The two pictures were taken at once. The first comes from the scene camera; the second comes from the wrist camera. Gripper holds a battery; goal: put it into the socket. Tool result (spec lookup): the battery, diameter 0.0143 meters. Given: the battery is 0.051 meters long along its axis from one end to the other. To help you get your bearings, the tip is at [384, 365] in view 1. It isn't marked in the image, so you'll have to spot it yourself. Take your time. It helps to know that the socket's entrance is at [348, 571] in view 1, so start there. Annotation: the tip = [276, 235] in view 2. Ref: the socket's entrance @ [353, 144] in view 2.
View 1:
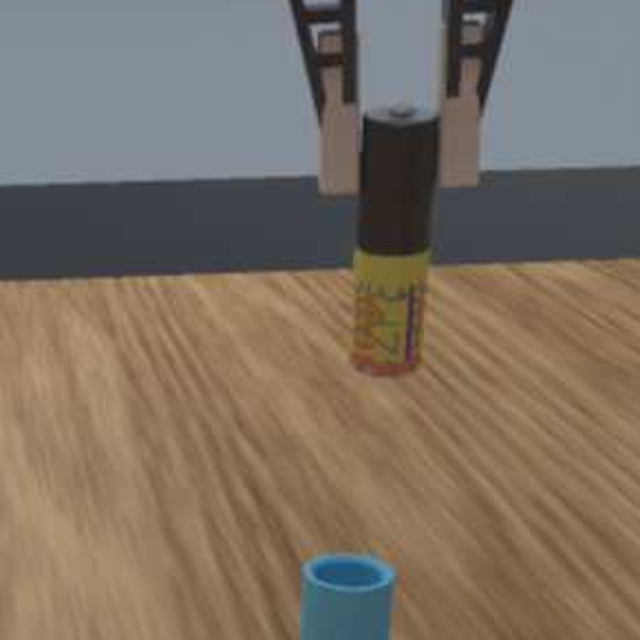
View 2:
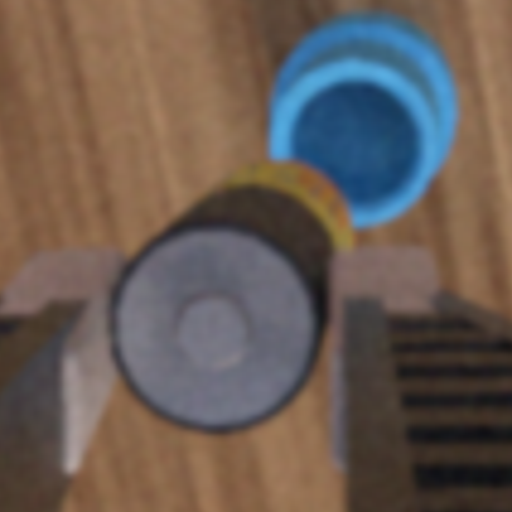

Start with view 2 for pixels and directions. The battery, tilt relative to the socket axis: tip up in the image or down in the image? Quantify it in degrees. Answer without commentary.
Down, 6°

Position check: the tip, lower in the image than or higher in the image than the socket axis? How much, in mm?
Lower, 1 mm

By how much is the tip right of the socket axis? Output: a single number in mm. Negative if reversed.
-5
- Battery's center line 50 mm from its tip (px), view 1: [401, 114]
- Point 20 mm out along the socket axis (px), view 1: [354, 484]
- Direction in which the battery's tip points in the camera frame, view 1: [0.03, 0.87, 0.49]
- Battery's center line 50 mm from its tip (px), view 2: [214, 328]
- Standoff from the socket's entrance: 46 mm
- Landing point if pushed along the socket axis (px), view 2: [313, 149]
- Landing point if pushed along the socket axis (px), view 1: [370, 571]
